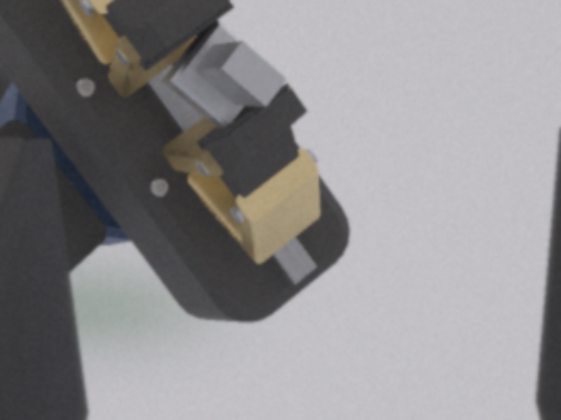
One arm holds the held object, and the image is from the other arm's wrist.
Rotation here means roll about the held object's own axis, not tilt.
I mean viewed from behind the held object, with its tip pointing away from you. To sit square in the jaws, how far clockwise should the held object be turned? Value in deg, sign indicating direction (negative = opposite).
-15.8
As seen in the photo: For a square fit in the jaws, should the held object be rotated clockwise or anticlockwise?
clockwise
